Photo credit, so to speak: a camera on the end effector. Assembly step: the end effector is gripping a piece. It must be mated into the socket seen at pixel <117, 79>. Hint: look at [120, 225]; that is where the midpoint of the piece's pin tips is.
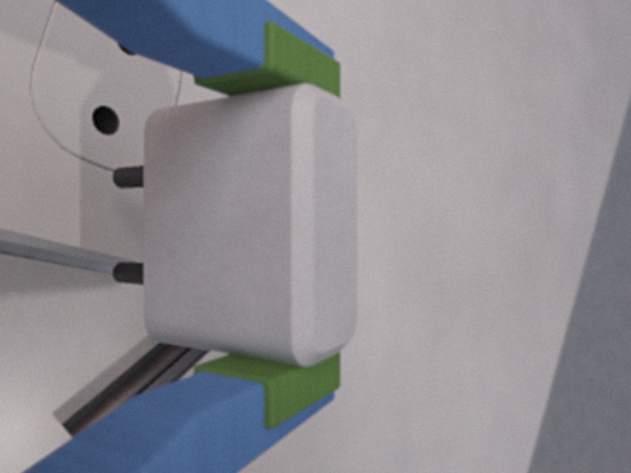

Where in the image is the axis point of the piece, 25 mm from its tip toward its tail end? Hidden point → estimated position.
[212, 225]
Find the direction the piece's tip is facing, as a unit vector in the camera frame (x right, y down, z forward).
[-0.88, 0.00, 0.47]
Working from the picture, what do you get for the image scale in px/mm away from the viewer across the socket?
4.2
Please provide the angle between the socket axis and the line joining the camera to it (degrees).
37.8
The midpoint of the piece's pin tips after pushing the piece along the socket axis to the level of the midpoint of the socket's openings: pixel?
[104, 225]
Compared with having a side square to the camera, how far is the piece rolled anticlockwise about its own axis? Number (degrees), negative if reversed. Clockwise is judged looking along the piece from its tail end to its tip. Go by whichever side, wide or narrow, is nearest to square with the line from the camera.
0.0
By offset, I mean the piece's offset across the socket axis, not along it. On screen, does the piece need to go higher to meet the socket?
Yes
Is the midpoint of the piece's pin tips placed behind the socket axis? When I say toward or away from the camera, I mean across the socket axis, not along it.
No
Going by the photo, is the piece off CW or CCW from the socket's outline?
It's off 15.7° CCW.
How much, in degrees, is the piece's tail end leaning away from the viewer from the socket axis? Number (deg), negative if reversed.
0.0
